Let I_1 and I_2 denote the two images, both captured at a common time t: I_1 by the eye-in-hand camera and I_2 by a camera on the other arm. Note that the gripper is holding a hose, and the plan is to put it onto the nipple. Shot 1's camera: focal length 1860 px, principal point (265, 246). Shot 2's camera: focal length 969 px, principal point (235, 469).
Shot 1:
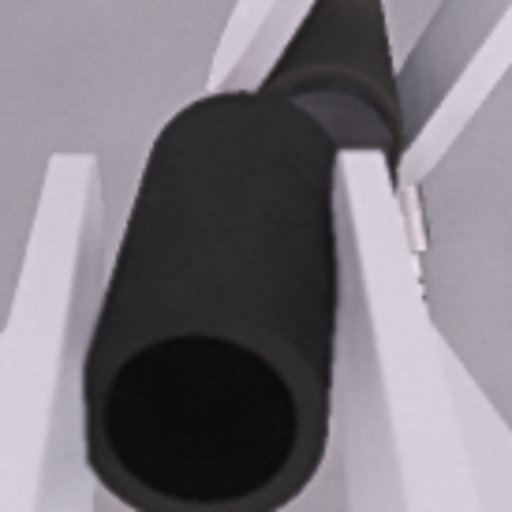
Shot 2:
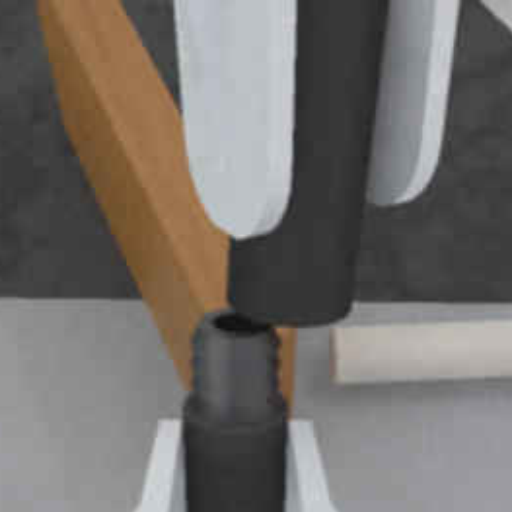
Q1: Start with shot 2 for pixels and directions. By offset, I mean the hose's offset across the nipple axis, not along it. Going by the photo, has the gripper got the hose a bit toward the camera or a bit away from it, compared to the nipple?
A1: A bit away from the camera, 2 mm.

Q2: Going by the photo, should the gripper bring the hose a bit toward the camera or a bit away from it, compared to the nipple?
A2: A bit toward the camera, 2 mm.

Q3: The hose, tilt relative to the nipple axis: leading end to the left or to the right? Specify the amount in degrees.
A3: Left, 3°

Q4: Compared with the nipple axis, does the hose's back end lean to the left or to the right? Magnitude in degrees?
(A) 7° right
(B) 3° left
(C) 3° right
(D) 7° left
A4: C

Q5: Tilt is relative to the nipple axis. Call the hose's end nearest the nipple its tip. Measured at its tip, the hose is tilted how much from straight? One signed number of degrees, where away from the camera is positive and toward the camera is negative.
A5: -2°

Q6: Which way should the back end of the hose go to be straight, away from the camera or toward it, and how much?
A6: Toward the camera, 2 degrees.

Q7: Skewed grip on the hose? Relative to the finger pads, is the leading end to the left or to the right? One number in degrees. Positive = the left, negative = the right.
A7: 5
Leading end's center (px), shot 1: (245, 183)
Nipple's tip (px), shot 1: (327, 196)
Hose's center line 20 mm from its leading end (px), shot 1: (227, 279)
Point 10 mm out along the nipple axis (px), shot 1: (330, 241)
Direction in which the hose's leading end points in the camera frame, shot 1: [0.07, -0.43, 0.90]
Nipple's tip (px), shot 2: (235, 322)
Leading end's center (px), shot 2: (288, 303)
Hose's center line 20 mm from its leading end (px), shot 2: (300, 165)
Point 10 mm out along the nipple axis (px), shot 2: (235, 257)
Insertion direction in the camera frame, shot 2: [0.00, 0.84, 0.55]
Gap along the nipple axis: 2 mm
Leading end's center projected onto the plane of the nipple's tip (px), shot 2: (288, 317)
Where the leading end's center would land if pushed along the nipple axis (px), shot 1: (245, 173)

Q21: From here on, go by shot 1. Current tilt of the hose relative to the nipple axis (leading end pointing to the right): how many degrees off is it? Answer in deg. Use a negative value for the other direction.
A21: 4

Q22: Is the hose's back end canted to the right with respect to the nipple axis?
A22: No
